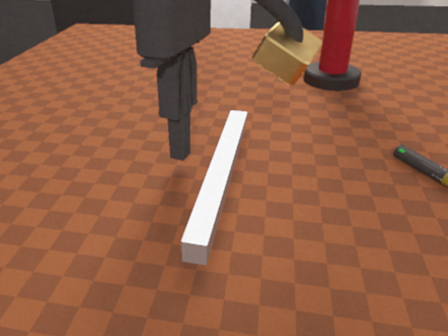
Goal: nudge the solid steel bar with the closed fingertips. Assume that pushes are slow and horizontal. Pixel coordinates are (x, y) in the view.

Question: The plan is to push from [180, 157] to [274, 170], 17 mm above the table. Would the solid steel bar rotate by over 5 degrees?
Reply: Yes
